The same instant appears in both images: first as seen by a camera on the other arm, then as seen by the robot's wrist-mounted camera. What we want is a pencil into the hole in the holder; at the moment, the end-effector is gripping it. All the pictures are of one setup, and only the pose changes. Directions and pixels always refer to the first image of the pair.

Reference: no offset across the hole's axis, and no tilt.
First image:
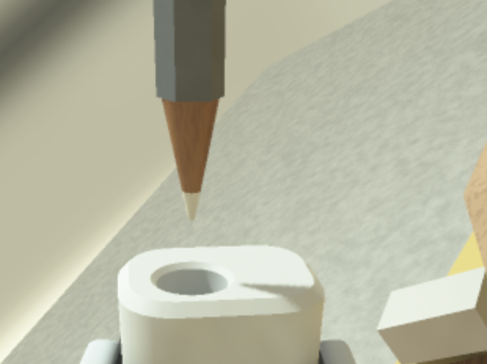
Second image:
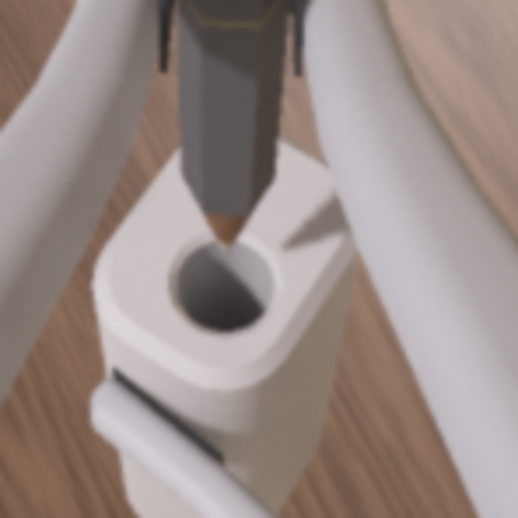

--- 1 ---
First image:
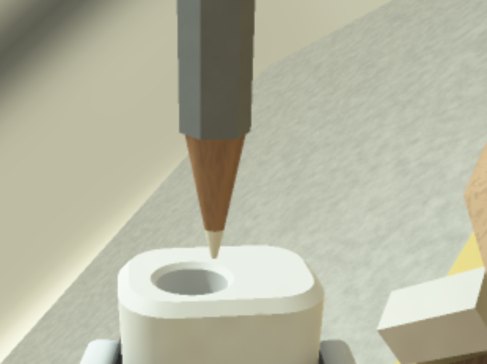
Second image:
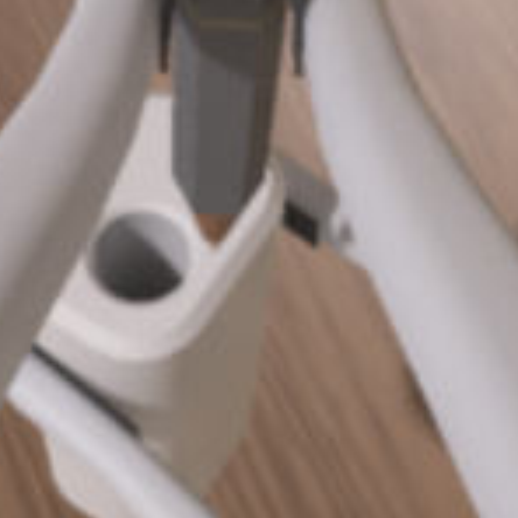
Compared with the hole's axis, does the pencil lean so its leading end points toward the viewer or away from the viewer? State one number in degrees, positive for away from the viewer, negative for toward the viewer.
0
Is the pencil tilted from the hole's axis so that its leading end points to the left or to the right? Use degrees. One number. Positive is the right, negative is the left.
0
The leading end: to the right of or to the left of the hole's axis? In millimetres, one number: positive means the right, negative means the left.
+3
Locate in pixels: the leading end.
(214, 257)
